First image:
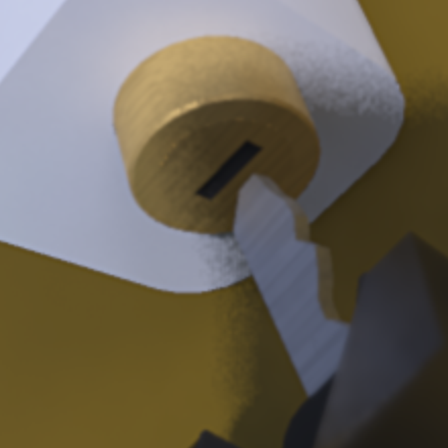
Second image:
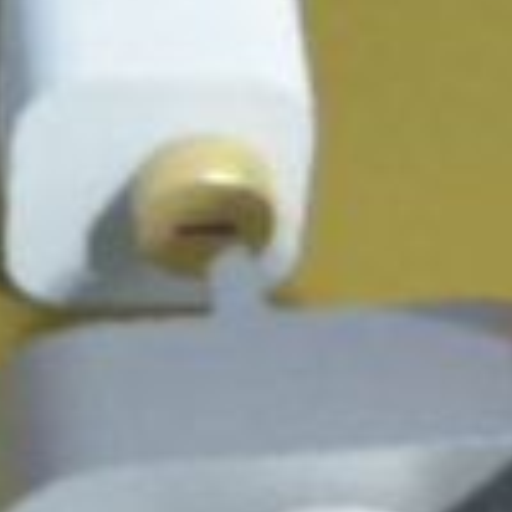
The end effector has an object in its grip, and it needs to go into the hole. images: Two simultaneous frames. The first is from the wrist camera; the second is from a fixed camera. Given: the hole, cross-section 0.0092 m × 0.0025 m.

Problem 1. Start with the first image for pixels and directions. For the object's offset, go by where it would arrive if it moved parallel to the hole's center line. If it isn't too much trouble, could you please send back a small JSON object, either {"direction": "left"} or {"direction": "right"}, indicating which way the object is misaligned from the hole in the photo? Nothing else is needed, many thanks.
{"direction": "right"}
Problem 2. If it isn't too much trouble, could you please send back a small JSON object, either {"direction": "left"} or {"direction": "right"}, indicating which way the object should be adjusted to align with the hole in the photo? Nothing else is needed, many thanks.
{"direction": "left"}
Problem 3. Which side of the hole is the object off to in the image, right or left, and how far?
Right, 2 mm
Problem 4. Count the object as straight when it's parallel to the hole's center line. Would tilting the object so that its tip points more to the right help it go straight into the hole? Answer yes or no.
yes
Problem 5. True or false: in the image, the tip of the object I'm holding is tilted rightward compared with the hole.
False
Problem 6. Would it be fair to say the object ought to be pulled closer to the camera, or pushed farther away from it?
pushed
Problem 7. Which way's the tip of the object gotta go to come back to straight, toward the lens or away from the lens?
Away
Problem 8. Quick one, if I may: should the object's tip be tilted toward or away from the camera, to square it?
Away
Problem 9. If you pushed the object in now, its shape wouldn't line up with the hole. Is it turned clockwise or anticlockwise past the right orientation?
It's turned anticlockwise past it.
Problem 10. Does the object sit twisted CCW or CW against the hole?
It sits twisted 5.1° CCW.
